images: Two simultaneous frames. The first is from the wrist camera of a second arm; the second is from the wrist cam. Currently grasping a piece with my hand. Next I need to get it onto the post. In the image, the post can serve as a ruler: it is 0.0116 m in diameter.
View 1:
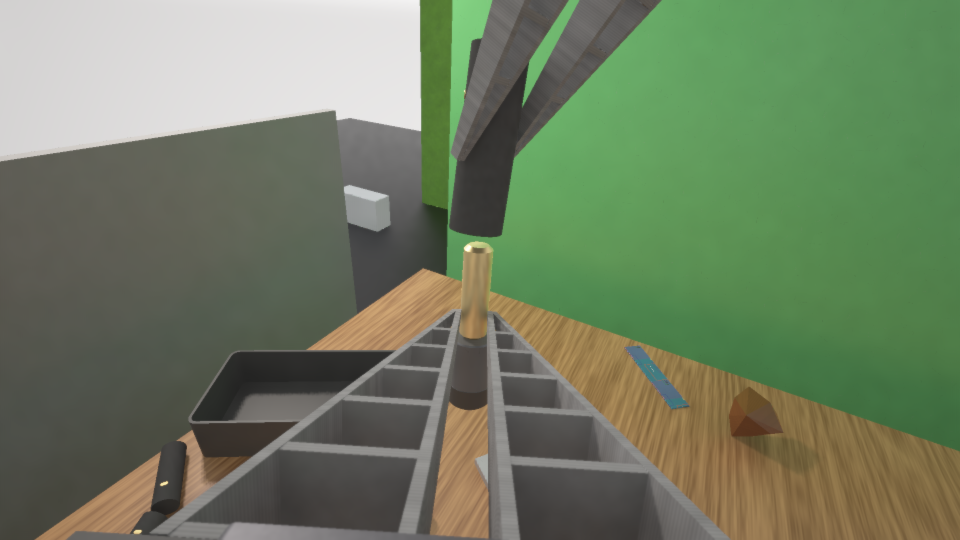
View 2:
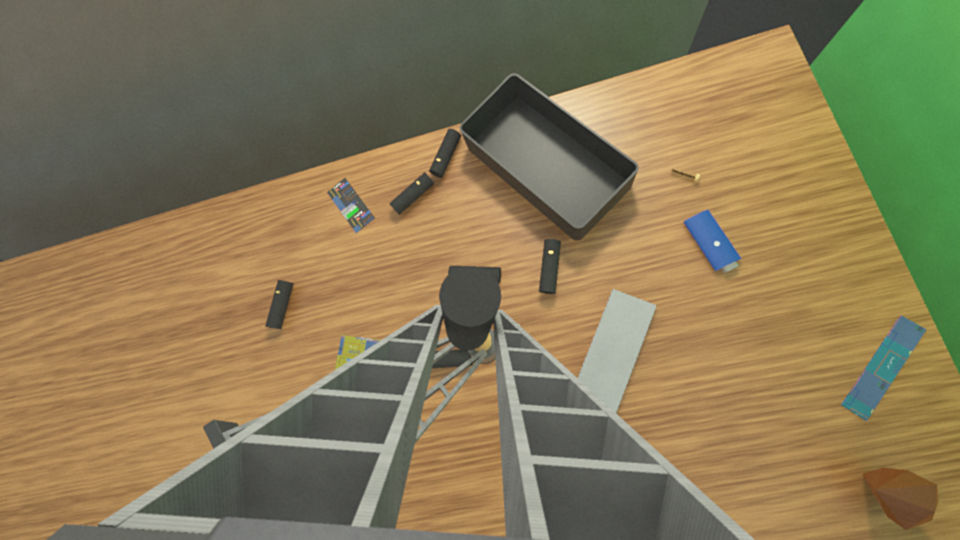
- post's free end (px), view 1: (478, 244)
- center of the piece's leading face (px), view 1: (475, 230)
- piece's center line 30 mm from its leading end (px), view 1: (486, 149)
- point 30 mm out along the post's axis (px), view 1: (484, 166)
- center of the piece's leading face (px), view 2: (467, 328)
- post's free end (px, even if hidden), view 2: (476, 329)
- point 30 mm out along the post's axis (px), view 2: (471, 316)
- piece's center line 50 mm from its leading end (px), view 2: (469, 304)
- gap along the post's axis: 6.5 mm
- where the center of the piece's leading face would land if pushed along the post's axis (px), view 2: (468, 331)
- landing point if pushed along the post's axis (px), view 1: (474, 247)

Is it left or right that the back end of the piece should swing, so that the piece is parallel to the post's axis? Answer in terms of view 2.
left

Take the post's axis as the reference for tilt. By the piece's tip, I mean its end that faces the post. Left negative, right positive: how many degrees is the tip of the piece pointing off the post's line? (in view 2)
-6°

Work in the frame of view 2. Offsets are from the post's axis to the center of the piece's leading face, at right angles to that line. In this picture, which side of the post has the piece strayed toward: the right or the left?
It has strayed toward the left.

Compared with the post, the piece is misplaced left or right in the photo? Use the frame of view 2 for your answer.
Left

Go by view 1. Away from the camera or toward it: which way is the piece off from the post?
toward

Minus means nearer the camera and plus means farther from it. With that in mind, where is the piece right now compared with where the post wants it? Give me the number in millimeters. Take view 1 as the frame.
-3.5 mm
